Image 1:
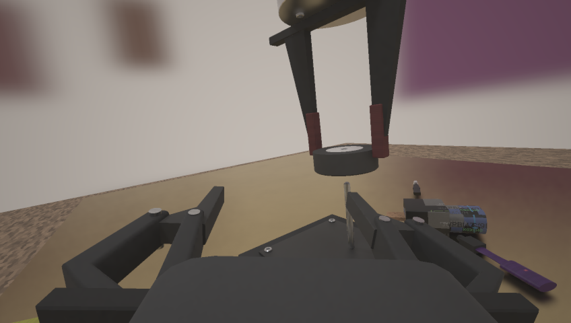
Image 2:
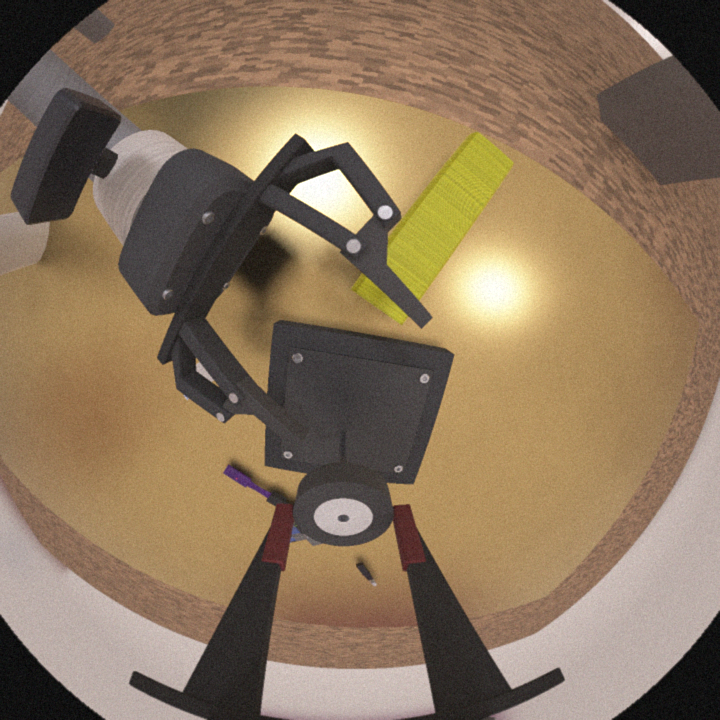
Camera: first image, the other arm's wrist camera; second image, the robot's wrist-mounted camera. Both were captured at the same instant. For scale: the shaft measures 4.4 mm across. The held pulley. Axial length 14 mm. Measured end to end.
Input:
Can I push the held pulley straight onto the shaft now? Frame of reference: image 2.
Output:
Yes. It's lined up and straight, so guide it straight on.

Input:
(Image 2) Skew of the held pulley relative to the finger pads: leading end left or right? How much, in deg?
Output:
0 deg
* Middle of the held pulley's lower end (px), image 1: [345, 168]
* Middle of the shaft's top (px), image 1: [346, 182]
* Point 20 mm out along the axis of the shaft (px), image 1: [344, 153]
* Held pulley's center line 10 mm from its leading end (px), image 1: [344, 154]
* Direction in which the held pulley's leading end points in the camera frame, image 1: [0.11, 0.98, 0.16]
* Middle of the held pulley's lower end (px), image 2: [343, 496]
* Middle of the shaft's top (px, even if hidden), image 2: [343, 483]
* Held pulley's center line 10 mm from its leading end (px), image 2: [343, 512]
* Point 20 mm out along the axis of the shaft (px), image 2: [343, 513]
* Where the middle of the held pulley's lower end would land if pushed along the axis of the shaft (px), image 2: [343, 483]
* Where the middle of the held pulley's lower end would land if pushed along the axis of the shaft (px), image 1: [346, 182]
